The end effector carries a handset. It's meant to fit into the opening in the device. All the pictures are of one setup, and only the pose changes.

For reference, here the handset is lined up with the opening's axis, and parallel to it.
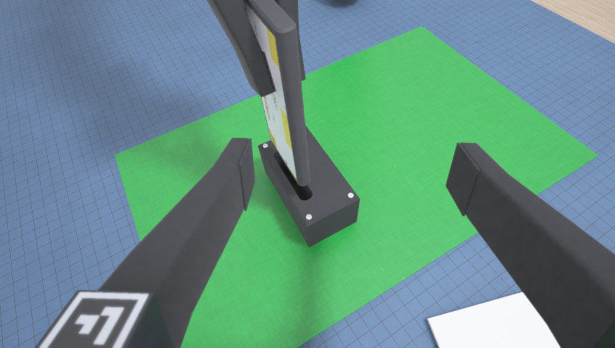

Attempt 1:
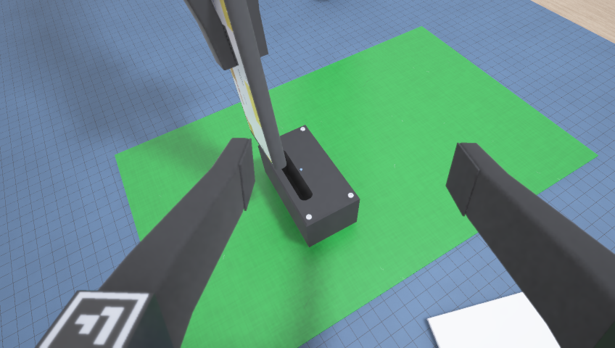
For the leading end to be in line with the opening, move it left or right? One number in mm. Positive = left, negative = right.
-15.0
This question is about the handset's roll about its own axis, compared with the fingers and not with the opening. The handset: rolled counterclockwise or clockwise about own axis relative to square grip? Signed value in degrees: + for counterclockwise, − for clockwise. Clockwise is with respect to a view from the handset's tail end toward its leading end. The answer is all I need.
0
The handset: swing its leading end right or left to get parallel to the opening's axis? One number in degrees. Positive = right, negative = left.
-2
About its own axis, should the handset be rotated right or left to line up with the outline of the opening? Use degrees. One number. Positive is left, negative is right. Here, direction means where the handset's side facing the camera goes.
0
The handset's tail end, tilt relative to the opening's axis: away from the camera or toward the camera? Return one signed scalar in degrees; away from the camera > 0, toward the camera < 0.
7
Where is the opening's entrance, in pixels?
(292,173)
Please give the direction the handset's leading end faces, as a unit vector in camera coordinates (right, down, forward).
[0.11, 0.64, 0.76]

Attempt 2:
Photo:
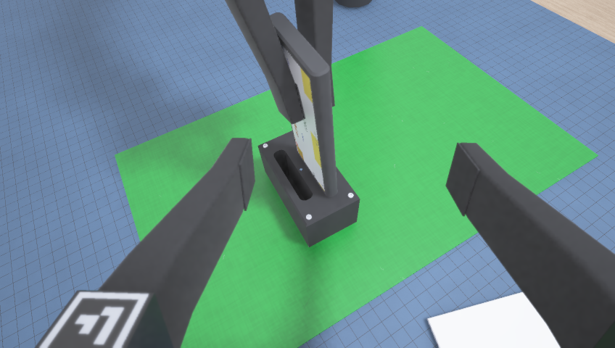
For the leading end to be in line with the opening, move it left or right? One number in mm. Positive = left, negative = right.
20.6
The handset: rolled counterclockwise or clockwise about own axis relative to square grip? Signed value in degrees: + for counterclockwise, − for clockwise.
0
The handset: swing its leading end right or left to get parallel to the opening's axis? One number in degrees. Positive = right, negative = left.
-3
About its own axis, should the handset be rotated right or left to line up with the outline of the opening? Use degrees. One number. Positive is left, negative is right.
0
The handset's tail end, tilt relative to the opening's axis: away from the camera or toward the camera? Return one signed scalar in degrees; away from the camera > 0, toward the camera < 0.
-3
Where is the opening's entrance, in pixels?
(292,173)
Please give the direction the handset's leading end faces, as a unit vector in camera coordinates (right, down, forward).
[0.10, 0.50, 0.86]
